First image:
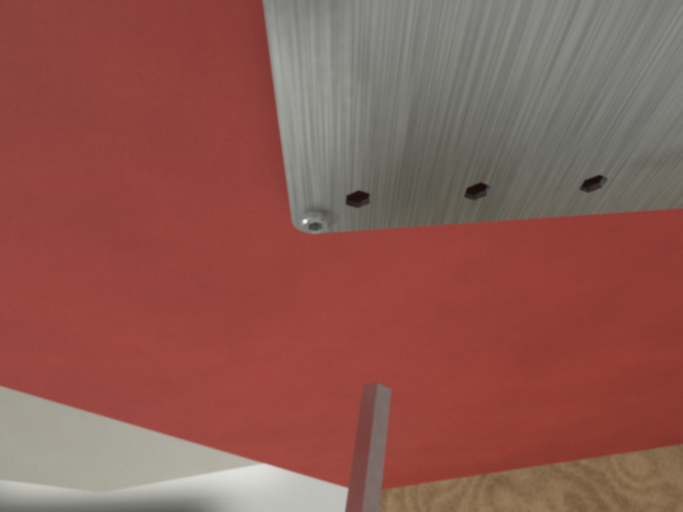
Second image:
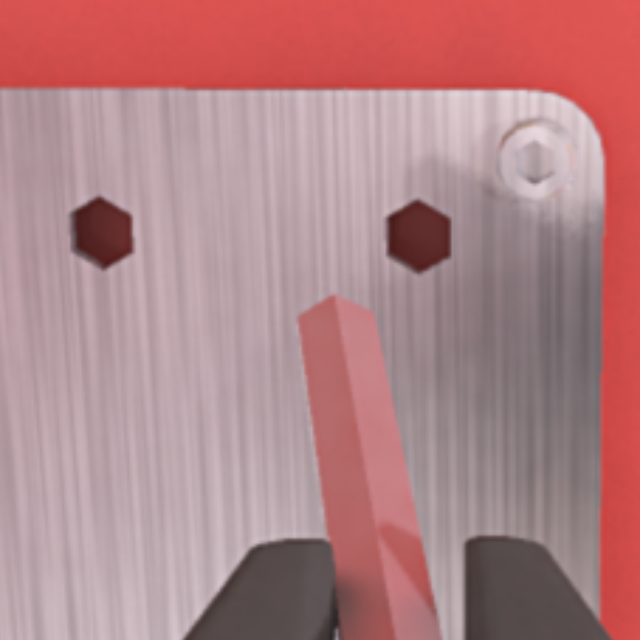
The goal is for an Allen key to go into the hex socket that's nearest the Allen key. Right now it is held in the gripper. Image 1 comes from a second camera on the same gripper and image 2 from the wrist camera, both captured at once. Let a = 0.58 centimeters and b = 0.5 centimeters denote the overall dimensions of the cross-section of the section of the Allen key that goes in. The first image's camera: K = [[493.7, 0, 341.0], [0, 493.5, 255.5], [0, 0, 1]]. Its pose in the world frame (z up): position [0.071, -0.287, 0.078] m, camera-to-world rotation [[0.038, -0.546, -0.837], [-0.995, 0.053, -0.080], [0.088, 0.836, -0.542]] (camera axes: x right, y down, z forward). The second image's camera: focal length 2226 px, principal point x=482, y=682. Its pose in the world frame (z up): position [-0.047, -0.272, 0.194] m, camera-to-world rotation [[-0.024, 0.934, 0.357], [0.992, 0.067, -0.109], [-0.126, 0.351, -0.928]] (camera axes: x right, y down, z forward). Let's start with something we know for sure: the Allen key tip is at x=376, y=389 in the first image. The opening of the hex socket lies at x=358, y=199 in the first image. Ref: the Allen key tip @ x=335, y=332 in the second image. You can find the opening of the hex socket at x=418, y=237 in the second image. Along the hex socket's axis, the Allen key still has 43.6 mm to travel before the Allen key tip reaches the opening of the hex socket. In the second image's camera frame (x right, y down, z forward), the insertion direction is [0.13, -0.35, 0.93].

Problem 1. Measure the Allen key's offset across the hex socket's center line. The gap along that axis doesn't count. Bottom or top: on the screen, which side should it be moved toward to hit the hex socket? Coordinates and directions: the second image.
bottom

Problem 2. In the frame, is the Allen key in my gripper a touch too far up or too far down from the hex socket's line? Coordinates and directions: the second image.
up

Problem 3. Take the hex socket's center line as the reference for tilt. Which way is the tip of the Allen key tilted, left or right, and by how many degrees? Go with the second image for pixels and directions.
Left, 14 degrees

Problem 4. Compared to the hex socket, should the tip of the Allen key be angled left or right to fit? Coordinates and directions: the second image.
Right.

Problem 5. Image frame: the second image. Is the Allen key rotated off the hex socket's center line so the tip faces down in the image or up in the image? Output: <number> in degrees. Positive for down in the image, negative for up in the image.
-12

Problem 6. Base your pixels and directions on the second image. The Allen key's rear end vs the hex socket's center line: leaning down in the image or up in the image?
down
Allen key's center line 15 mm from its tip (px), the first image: x=366, y=472
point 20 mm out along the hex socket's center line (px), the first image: x=368, y=274
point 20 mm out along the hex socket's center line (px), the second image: x=378, y=280
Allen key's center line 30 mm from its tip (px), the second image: x=374, y=553
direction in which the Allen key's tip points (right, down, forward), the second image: [-0.12, -0.54, 0.83]
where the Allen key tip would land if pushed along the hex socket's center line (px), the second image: x=432, y=226
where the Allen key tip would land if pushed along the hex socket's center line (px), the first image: x=352, y=202
